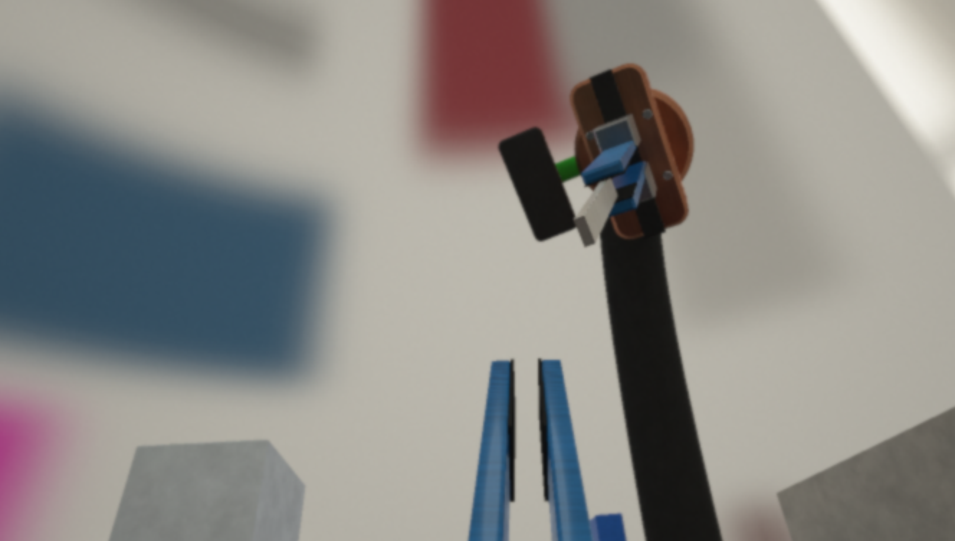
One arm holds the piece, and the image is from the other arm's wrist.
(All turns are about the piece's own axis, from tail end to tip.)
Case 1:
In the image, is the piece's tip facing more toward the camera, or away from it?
toward

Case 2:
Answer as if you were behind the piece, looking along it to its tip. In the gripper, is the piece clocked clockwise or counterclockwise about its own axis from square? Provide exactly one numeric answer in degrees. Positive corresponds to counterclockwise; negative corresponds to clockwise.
-2

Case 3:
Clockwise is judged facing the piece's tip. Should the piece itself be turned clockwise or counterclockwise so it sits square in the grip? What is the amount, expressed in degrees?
2 deg clockwise
